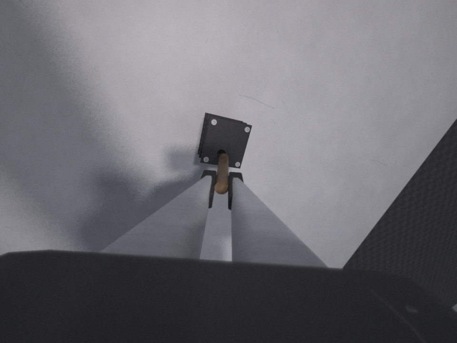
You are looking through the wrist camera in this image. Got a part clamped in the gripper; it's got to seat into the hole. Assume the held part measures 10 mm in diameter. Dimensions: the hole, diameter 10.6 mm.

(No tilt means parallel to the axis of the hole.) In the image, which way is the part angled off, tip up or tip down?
Tip down
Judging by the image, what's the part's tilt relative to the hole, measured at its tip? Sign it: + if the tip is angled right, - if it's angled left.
14°
